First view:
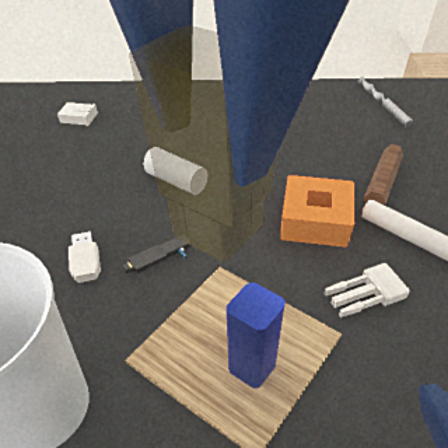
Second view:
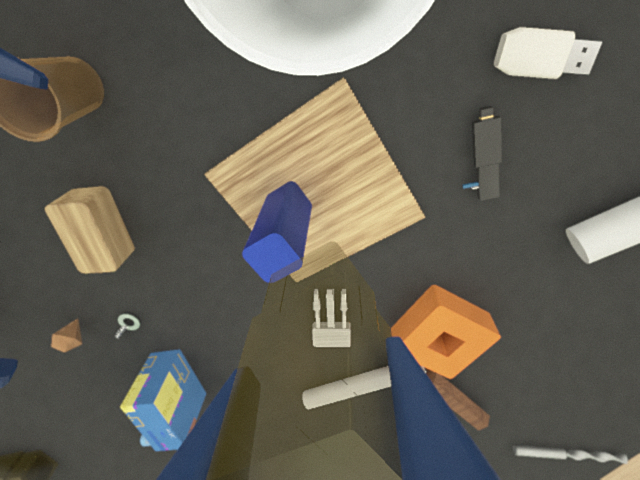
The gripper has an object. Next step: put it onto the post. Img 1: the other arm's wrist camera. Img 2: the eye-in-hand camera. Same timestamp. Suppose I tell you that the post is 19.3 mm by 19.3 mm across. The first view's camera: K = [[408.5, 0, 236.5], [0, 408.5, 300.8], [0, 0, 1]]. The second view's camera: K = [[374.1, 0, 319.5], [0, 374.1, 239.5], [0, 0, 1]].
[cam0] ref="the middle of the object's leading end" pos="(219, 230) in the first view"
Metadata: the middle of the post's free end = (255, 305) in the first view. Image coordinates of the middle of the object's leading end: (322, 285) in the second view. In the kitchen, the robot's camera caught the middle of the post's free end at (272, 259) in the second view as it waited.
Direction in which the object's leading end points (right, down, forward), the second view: [0.04, -0.50, 0.86]
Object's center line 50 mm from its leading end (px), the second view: (315, 426)
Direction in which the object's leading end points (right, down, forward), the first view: [0.03, 0.62, 0.79]
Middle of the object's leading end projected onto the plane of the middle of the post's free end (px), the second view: (326, 245)
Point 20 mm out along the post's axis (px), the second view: (263, 290)
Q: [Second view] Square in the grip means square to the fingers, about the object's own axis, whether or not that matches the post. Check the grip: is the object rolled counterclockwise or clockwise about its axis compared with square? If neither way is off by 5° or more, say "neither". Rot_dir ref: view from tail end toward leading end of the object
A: Counterclockwise
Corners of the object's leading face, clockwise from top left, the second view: (268, 275), (334, 238), (376, 294), (312, 325)
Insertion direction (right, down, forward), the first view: [0.00, 0.61, 0.79]
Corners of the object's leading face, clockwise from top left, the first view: (172, 236), (213, 200), (265, 223), (226, 263)
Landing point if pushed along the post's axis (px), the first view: (221, 272)
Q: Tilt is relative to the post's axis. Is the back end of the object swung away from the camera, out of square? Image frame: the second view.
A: No
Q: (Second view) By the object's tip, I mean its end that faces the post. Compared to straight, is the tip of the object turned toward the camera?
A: No
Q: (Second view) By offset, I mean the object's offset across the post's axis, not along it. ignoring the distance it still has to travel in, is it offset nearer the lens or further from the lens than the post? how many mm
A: nearer the lens, 11 mm
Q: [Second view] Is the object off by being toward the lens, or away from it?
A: Toward the lens, 11 mm.
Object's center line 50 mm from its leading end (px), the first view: (207, 99)
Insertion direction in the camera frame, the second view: [0.06, -0.52, 0.85]
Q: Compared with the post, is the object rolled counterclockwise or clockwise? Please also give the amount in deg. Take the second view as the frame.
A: 0°
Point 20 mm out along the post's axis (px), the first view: (257, 272)
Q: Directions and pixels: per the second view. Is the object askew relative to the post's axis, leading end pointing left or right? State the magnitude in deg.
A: Left, 1°
